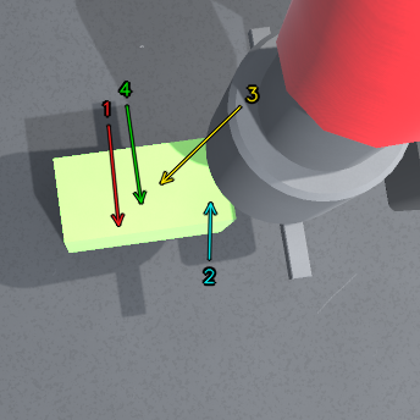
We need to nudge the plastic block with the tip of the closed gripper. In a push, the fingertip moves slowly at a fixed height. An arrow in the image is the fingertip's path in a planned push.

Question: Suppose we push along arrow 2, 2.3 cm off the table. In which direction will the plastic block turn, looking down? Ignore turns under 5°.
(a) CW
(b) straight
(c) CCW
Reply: c
